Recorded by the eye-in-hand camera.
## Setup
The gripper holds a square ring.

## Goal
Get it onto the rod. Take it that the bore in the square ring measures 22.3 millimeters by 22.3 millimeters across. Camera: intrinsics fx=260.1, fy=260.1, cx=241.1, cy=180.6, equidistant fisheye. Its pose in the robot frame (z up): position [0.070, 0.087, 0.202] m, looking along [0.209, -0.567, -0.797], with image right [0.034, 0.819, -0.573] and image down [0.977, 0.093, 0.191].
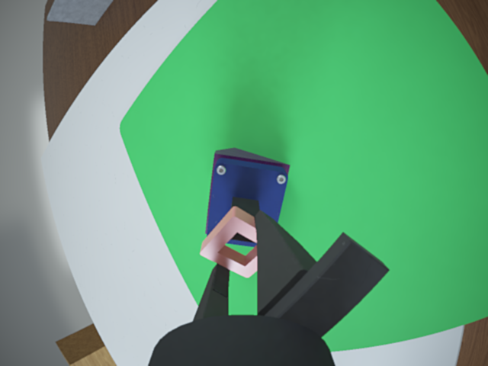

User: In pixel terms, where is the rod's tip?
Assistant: (243, 230)

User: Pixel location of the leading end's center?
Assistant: (241, 239)

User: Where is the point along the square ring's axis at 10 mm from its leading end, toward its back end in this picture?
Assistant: (241, 249)

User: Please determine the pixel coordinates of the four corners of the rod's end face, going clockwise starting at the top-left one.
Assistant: (233, 218), (257, 221), (253, 241), (229, 238)

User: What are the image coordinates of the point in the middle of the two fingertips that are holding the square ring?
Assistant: (241, 244)

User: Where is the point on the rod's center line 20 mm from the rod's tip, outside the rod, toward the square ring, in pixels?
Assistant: (243, 246)

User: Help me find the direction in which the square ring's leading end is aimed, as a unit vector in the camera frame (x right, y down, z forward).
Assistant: [0.03, -0.48, 0.88]

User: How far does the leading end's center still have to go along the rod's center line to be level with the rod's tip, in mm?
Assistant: 6.4 mm

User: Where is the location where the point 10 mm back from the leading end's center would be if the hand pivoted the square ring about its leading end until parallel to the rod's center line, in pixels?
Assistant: (241, 247)

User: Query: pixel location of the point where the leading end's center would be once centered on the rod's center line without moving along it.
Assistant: (243, 235)

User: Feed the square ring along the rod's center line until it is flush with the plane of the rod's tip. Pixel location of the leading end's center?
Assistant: (241, 234)

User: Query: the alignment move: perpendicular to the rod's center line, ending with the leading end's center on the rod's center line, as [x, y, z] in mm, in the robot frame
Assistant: [-3.3, 1.3, -0.3]

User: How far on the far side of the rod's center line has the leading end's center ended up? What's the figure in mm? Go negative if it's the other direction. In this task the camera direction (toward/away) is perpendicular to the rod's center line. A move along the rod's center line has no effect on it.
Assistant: +3.4

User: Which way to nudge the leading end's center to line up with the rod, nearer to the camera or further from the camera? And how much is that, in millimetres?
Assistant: Nearer, 3.4 mm

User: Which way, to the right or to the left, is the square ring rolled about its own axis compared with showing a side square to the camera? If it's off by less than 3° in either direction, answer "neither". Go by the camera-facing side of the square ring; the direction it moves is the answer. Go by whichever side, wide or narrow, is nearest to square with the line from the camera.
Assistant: Right

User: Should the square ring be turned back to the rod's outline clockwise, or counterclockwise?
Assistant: counterclockwise

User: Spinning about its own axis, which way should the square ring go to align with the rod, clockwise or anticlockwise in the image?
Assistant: It should go anticlockwise.

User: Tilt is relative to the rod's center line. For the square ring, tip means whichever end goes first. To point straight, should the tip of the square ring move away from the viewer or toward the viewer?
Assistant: away

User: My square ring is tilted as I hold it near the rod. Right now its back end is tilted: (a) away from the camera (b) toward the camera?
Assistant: a
